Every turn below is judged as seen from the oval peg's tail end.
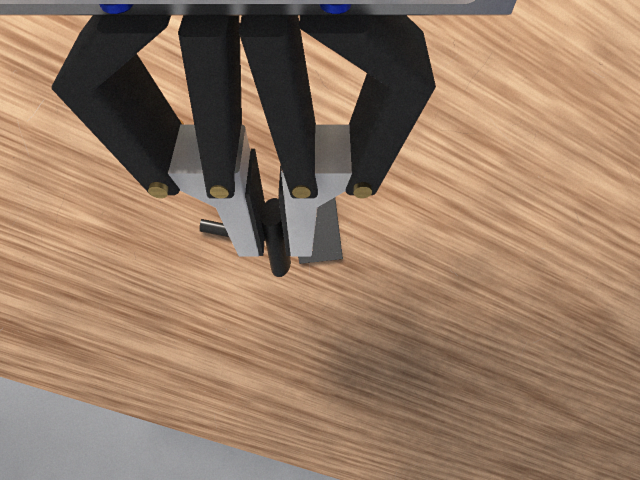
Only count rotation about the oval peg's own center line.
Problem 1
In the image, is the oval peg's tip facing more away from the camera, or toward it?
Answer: away
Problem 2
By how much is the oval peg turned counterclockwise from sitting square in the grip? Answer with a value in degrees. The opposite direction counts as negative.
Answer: -8
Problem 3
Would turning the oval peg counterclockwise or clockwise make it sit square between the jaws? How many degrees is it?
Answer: counterclockwise, 8°
